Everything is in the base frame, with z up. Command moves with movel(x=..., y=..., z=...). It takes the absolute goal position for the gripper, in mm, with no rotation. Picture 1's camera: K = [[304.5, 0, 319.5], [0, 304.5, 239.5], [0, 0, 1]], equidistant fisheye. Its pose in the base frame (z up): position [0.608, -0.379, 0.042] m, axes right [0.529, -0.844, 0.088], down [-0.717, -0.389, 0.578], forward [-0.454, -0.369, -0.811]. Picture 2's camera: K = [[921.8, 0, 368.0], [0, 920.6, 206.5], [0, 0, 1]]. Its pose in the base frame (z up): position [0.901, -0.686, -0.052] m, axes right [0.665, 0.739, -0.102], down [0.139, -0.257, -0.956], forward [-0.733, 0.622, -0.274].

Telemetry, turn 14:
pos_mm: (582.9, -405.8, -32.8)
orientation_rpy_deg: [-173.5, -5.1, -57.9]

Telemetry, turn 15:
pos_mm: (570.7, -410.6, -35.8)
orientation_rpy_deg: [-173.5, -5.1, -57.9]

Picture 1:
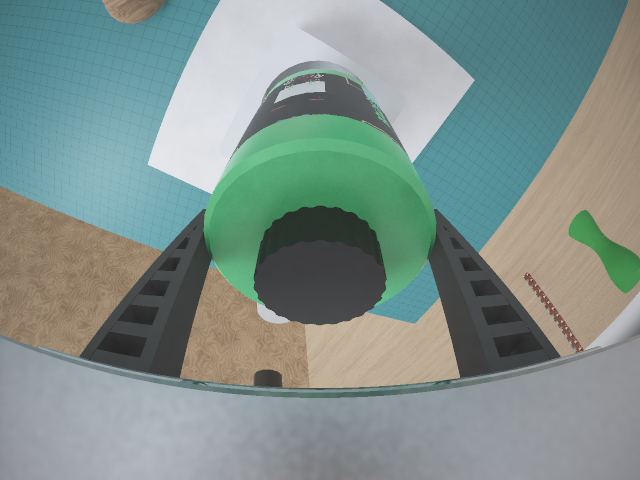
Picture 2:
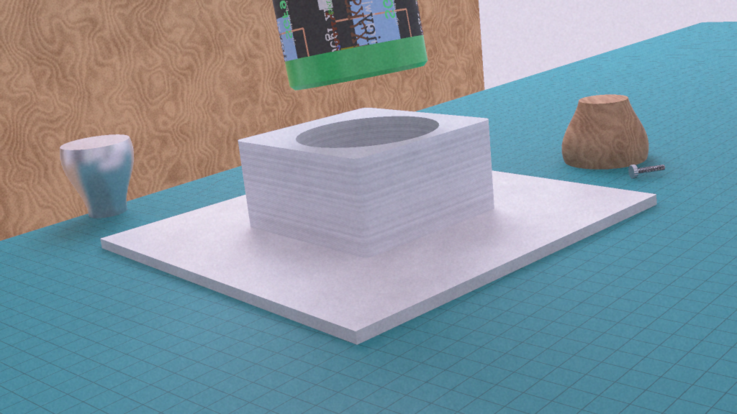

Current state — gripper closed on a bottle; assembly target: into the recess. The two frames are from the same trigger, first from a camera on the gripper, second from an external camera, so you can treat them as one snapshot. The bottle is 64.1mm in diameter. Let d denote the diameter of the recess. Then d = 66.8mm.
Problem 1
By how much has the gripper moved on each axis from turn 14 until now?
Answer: (-12.2, -4.8, -3.0)
